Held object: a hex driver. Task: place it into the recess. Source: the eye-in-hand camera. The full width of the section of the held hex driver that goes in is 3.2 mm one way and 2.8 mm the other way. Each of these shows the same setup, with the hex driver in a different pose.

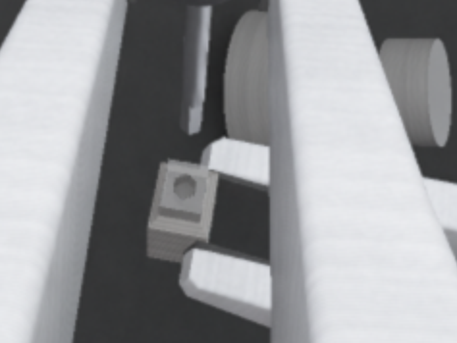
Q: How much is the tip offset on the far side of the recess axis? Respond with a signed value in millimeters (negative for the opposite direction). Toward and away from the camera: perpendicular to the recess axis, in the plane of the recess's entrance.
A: 0.1
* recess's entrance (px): [184, 186]
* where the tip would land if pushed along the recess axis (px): [186, 185]

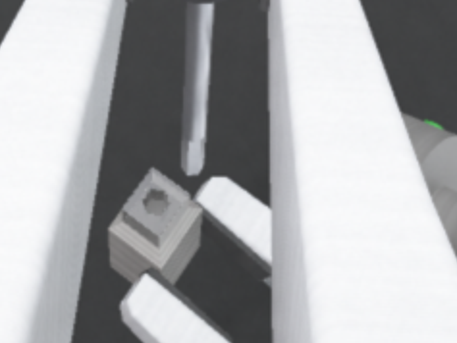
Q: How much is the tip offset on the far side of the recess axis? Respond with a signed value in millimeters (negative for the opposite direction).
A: 0.7
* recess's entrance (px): [156, 201]
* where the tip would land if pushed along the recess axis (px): [190, 197]

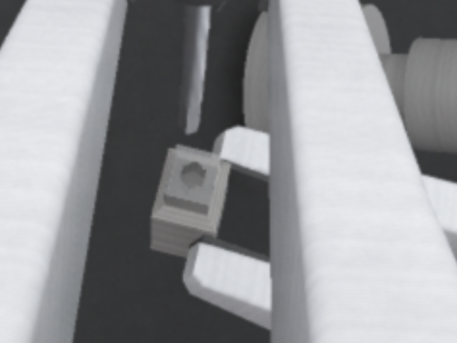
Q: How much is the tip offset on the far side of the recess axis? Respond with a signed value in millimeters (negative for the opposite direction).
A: 3.7
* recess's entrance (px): [192, 174]
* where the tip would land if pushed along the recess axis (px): [186, 148]

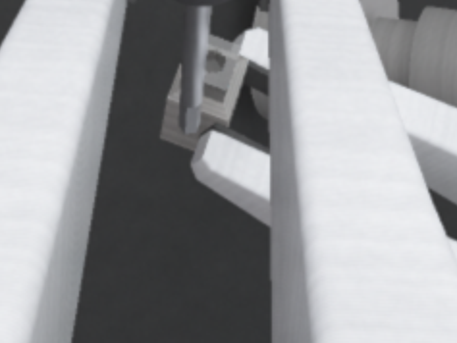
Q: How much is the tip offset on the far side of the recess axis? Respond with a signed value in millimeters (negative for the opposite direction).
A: -10.3
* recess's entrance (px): [213, 60]
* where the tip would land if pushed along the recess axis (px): [189, 124]
